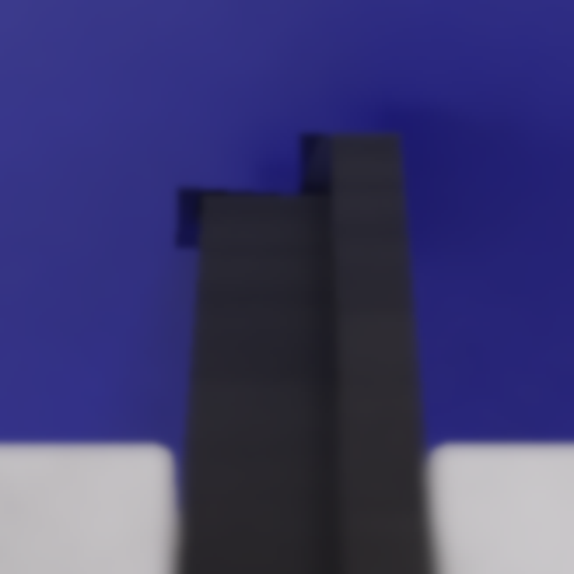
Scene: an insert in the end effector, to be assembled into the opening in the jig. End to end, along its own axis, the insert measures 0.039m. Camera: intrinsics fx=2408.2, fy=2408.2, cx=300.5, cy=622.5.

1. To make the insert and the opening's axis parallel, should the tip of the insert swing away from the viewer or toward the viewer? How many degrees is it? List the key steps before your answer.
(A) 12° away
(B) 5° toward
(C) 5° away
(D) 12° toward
If it were straight, the insert would be seen about 20° from end-on
It's seen about 25° from end-on
Its back end leans 25 - 20 = 5° away from the viewer, so its tip points toward the viewer
So: C
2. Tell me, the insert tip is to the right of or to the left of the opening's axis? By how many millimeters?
1.4 mm right
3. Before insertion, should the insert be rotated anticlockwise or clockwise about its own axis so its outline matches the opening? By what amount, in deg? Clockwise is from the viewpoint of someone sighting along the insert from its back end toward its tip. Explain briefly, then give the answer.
Across its tip, its midline runs from (204, 224) to (397, 224)
Matched to the opening, that would run from (204, 222) to (397, 226)
So it's rolled about 1° anticlockwise
So: 1° clockwise
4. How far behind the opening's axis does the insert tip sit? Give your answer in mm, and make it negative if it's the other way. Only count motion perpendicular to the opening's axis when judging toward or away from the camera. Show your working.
Tip at (300, 224), opening at (270, 223)
Gap along the axis ≈ 4.4 mm
Pushed straight in, it lands at (311, 195)
Its miss has a component of 41.3 px toward the viewer
Scale that way ≈ 19.06 px/mm
Offset = 41.3 / 19.06 = 2.2 mm
So: -2.2
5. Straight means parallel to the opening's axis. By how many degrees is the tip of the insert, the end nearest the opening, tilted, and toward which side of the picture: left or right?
8° to the left
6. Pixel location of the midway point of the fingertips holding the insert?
(300, 536)
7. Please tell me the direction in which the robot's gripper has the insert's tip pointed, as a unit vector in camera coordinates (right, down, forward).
[0.00, -0.57, 0.82]
